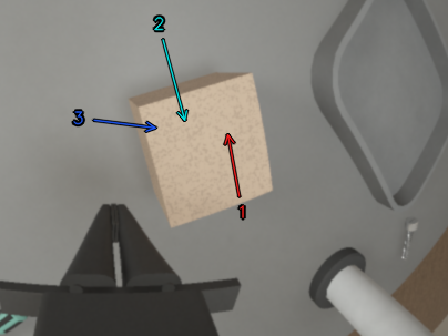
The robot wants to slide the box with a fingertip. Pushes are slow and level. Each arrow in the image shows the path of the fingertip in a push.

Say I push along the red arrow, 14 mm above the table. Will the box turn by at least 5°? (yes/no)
yes
